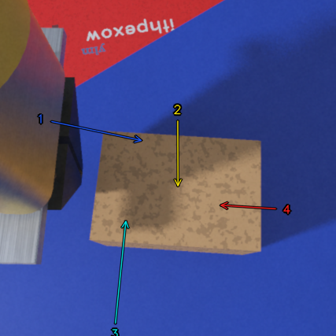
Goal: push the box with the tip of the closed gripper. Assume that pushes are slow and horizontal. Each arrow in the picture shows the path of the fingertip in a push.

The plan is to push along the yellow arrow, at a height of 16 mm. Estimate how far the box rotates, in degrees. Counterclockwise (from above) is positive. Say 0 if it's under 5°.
0
